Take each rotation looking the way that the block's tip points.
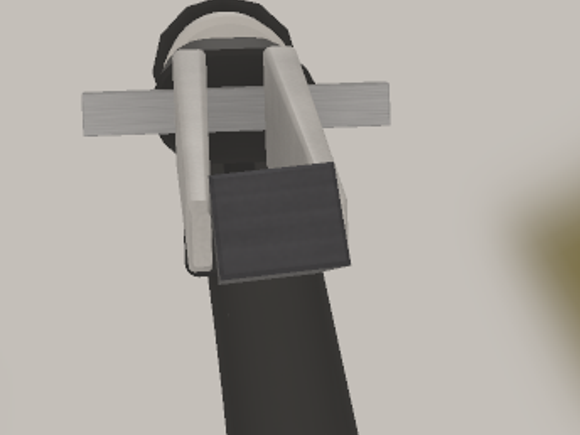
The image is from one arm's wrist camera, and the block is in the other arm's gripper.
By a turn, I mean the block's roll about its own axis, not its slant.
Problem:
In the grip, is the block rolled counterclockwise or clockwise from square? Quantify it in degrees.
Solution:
Clockwise, 4.4°
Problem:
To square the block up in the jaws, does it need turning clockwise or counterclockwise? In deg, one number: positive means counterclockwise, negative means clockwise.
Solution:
4.4
